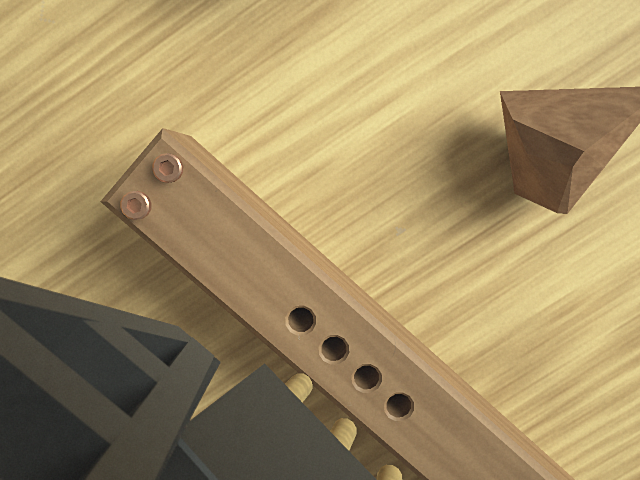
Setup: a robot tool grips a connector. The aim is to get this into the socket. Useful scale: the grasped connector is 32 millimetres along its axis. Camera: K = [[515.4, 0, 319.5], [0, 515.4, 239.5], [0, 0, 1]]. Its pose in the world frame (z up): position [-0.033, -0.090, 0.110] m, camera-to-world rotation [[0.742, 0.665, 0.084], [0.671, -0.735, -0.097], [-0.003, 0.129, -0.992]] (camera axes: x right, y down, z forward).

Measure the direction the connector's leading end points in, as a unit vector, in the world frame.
[0.24, 0.09, -0.97]

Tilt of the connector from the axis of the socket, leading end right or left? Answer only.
Right

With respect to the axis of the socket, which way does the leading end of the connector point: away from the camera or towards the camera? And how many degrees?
8° away

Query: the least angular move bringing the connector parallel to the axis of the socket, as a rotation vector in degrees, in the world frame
[-5, 14, 0]

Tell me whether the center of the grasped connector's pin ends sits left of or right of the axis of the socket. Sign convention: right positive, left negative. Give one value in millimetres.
0.4

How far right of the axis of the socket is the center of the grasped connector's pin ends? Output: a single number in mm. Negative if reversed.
0.4

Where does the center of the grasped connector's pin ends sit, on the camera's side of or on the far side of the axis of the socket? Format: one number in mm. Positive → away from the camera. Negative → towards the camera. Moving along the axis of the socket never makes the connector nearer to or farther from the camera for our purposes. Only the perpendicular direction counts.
1.7

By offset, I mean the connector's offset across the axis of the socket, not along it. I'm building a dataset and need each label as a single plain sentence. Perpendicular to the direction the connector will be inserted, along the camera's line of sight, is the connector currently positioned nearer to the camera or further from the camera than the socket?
It is positioned further from the camera.

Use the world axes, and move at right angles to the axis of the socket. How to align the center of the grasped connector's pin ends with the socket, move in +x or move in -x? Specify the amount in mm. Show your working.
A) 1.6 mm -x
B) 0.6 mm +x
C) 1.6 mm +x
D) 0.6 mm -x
Move right ≈ -0.4 mm, along [0.63, 0.78, 0.00]
Move away from the camera ≈ -1.7 mm, along [0.78, -0.63, 0.00]
x: -0.4 × 0.63 + -1.7 × 0.78 = -1.6 mm
Answer: A
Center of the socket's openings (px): x=350, y=364
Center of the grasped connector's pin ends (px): x=367, y=453
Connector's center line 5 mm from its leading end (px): x=360, y=471
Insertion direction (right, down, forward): [0.00, -0.13, 0.99]
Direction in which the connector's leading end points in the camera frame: [0.24, -0.03, 0.97]
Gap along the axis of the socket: 26.9 mm
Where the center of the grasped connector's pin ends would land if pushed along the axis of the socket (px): x=353, y=372
